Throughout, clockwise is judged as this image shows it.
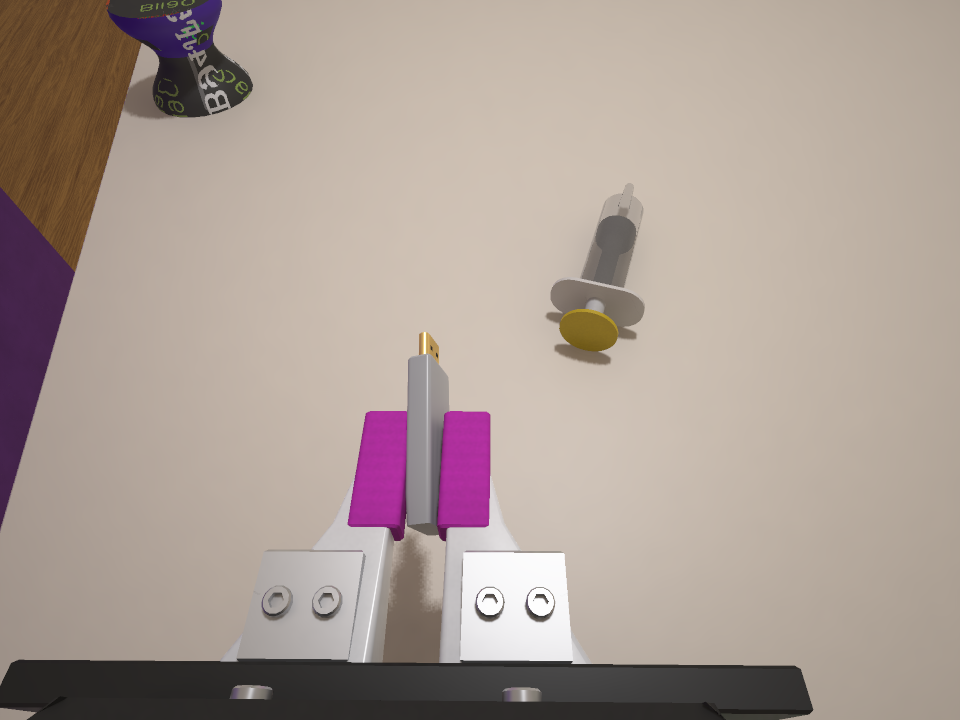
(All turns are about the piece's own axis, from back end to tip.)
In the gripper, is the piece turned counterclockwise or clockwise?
Counterclockwise
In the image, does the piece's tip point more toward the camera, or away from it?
Away
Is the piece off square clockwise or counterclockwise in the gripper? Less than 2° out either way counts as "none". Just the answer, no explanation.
Counterclockwise
